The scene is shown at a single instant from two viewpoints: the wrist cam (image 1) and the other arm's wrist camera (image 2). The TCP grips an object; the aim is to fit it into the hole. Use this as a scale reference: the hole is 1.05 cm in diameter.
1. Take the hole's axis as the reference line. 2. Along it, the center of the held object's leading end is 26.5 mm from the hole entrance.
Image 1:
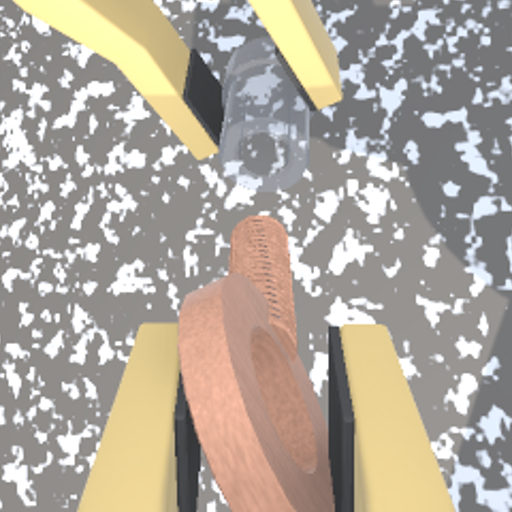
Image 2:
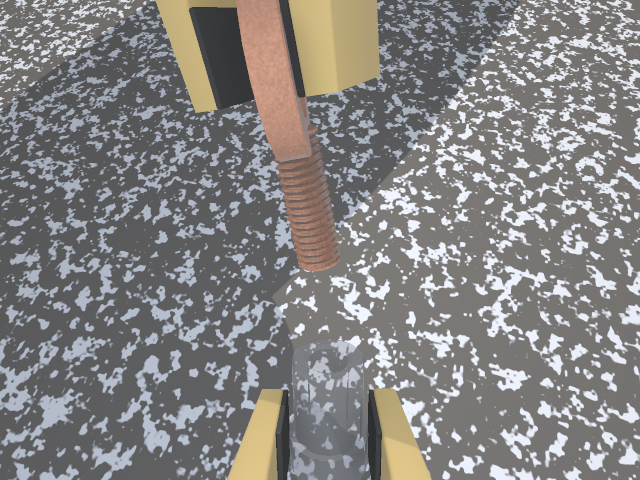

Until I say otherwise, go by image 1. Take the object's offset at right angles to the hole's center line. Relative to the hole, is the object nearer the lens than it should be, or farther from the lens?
Nearer

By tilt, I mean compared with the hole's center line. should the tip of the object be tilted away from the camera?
no

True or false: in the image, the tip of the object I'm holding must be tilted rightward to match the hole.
True

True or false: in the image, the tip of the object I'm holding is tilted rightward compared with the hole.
False
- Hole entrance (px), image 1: (263, 156)
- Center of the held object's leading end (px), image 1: (259, 240)
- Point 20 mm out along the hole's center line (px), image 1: (257, 224)
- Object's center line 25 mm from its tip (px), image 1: (260, 331)
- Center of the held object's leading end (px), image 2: (319, 260)
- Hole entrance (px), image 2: (327, 357)
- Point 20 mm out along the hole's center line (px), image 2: (327, 284)
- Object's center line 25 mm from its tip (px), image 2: (297, 152)
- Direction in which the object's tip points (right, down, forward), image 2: [0.18, 0.88, 0.43]
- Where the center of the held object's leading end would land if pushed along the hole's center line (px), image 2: (321, 361)
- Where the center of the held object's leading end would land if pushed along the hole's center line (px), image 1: (267, 148)
